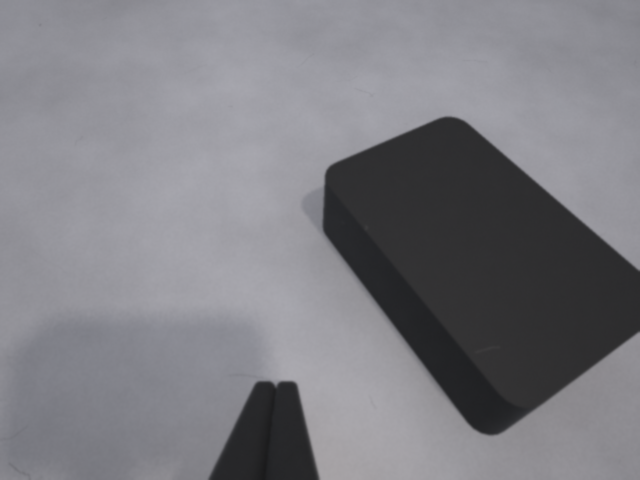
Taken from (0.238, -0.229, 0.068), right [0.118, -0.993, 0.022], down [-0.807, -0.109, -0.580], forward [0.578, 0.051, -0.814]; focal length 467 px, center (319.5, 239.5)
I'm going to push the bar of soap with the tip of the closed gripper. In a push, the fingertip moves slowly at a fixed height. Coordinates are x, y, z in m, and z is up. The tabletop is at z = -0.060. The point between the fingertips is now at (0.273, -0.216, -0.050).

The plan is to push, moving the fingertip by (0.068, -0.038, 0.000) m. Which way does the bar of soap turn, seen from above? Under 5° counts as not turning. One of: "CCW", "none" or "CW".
CW

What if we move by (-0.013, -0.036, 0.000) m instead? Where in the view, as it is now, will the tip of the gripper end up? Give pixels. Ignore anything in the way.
(419, 470)

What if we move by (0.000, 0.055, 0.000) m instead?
(64, 366)

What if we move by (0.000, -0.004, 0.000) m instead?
(293, 396)

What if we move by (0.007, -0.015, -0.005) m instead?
(336, 379)

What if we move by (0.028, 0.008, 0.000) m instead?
(265, 291)
